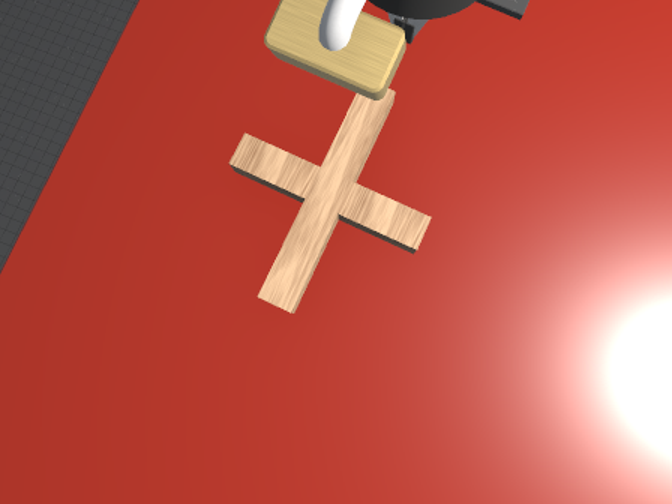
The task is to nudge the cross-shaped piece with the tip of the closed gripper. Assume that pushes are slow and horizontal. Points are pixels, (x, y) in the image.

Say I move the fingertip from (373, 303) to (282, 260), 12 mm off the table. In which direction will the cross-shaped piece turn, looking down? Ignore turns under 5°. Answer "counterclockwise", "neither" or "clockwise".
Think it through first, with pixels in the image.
In the image, it goes mostly left.
The center of mass is at (329, 193).
The push's line passes below the center of mass.
Pushing left, below the center of mass, turns it clockwise.
Answer: clockwise
